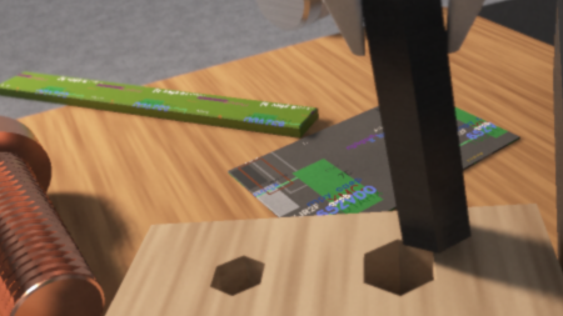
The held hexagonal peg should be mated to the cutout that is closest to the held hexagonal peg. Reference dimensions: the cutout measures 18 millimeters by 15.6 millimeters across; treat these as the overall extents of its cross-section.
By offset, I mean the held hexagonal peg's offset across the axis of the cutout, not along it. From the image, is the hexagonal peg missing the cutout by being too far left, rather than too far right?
No
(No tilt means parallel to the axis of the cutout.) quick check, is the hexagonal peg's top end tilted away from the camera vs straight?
yes
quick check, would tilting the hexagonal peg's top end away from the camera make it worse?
yes
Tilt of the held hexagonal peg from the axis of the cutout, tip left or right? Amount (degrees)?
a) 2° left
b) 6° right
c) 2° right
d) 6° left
b
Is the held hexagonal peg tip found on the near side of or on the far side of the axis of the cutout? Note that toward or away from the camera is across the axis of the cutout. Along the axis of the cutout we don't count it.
Far side
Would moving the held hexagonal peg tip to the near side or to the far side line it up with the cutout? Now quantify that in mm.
8 mm to the near side
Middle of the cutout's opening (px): (399, 266)
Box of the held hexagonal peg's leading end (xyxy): [405, 210, 468, 252]
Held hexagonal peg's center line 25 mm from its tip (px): (421, 134)
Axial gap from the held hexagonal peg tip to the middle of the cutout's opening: 3 mm
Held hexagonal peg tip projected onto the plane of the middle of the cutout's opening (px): (436, 240)
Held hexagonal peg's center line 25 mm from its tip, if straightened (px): (433, 135)
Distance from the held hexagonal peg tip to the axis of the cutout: 12 mm
